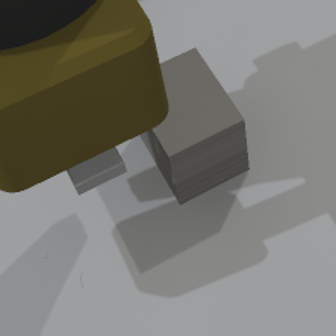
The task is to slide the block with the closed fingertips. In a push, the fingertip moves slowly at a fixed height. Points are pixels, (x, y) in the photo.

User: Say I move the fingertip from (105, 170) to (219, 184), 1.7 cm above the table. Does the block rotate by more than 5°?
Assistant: Yes
